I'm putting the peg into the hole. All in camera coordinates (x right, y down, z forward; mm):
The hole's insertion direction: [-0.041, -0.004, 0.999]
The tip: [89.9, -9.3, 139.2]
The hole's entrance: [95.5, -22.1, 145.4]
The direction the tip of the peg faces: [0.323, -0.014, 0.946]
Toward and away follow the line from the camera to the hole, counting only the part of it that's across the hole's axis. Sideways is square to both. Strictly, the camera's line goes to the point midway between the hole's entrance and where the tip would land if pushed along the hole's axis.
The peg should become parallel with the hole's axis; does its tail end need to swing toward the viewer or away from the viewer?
Away
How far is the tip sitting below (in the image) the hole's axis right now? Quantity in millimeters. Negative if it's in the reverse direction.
+11.7
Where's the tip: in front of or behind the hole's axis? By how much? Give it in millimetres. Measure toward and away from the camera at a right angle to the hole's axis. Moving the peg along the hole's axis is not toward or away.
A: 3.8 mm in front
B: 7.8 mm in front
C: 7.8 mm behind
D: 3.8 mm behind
B
